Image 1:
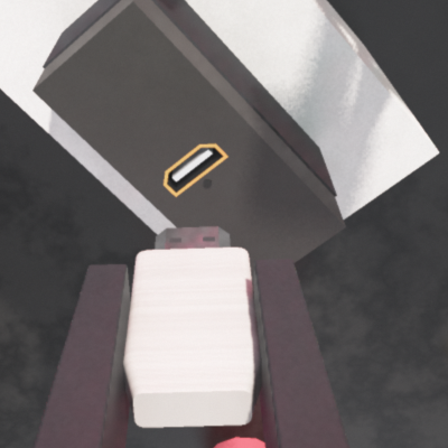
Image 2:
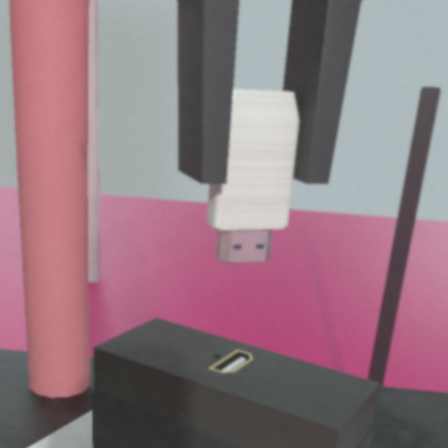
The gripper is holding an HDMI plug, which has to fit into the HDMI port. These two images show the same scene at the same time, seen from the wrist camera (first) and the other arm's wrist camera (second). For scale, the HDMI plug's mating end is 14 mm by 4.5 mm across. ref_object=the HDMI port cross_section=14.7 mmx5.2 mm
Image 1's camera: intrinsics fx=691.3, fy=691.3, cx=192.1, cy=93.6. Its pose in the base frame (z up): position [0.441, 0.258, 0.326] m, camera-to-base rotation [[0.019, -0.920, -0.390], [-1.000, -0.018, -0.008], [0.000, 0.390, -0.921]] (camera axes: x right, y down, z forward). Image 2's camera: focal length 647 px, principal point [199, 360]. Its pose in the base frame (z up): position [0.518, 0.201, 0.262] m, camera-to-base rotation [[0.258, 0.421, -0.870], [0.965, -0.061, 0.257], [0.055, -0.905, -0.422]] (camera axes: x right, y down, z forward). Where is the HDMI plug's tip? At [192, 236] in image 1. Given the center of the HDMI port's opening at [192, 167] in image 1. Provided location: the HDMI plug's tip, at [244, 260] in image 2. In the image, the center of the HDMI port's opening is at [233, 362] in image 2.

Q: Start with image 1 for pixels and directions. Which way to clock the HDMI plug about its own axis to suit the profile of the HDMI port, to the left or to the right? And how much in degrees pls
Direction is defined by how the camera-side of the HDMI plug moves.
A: 39.3 degrees left
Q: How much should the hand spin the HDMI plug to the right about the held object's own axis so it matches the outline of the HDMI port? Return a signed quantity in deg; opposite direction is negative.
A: -39.3
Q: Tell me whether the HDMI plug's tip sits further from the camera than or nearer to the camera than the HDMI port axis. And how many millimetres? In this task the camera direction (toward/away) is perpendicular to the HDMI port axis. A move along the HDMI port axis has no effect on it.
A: 1.5 mm nearer
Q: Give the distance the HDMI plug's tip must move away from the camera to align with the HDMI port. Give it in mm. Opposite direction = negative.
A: 1.5
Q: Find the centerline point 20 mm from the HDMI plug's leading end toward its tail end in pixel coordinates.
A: [192, 307]
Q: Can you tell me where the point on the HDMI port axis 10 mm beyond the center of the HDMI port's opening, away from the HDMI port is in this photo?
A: [192, 189]
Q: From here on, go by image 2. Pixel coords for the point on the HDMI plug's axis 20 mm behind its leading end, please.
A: [250, 181]
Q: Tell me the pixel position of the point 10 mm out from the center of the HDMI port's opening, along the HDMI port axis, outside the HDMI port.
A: [236, 328]
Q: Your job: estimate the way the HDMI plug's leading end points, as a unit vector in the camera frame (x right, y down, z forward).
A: [-0.05, 0.91, 0.42]
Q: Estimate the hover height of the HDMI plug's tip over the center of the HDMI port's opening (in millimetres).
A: 29.7
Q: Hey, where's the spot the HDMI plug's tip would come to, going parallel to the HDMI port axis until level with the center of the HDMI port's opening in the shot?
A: [235, 364]
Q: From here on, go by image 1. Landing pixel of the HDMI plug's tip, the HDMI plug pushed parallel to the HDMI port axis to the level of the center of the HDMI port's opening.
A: [192, 161]
